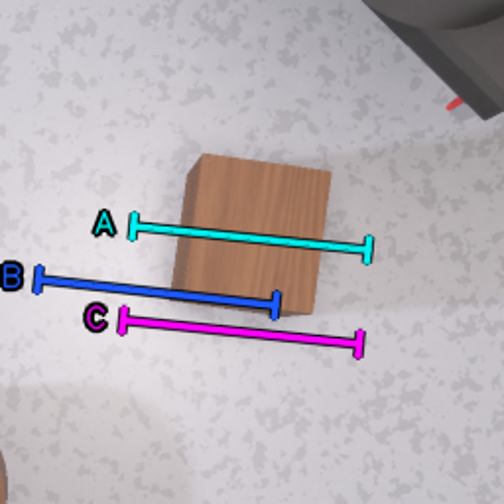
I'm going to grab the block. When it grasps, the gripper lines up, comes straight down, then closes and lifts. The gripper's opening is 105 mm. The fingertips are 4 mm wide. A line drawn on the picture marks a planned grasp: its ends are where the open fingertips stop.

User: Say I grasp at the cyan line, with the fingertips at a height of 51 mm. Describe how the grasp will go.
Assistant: It's held firmly, and lifts cleanly.
